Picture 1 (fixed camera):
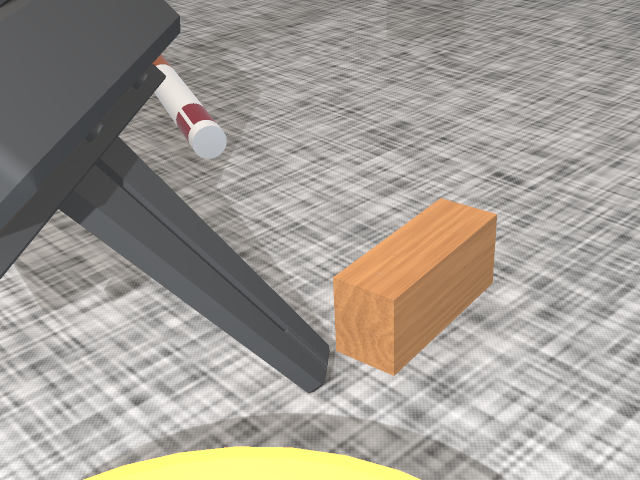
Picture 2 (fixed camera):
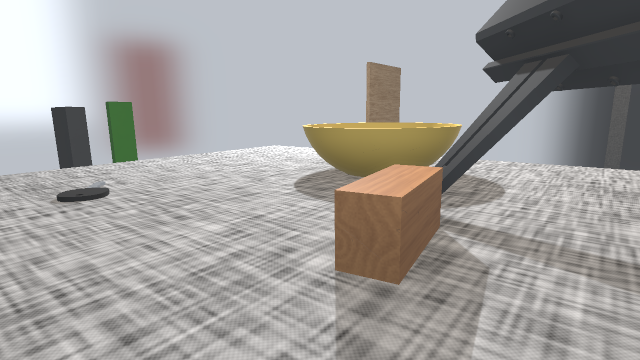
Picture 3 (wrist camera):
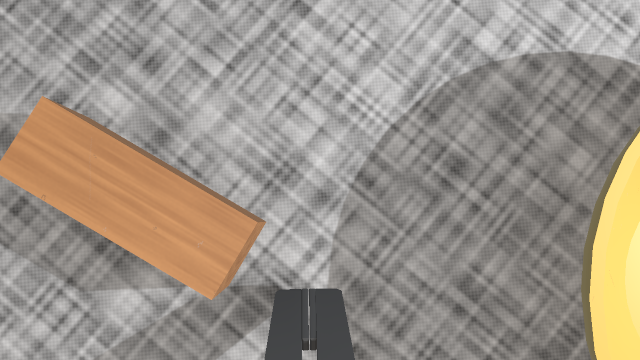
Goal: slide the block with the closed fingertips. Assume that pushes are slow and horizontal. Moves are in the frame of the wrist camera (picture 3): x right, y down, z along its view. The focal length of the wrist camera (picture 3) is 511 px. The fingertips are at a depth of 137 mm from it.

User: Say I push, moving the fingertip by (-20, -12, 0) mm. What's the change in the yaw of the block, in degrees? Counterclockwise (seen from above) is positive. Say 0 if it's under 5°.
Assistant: 0

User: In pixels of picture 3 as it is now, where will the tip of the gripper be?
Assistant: (233, 250)

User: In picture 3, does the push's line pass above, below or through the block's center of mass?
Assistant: Through it

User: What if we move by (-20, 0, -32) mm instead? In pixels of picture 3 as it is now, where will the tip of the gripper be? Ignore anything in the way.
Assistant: (206, 328)

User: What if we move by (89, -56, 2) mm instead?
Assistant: (634, 85)

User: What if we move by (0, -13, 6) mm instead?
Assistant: (310, 242)

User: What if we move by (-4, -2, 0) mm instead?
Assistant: (292, 286)

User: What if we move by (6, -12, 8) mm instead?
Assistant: (331, 244)
